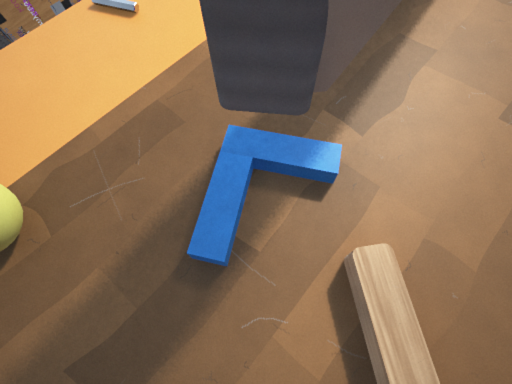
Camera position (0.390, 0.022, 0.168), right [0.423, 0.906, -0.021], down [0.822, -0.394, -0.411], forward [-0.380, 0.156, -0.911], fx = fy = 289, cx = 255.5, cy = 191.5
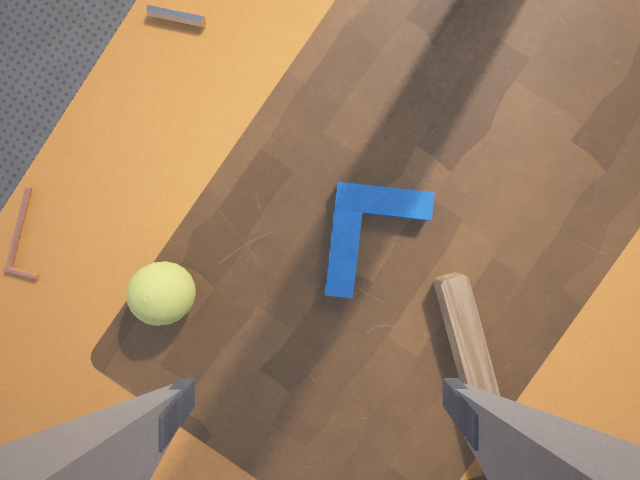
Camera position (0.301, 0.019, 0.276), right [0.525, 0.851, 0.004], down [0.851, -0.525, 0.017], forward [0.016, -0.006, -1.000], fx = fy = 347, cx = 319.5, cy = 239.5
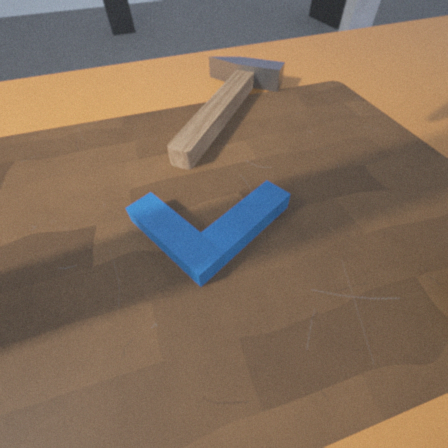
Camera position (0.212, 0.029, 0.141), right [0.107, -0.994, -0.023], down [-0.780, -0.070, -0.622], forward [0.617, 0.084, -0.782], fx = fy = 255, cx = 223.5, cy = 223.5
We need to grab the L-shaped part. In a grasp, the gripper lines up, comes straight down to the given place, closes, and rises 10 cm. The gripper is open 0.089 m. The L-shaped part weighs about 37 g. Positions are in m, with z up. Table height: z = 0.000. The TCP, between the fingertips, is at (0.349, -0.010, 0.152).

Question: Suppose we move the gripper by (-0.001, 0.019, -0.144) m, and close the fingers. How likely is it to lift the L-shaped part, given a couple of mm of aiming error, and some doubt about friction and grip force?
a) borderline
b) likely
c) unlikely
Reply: b

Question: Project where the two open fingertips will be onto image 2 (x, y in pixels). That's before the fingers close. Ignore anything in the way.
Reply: (281, 294) and (396, 294)

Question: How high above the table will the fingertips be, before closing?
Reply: 0.008 m
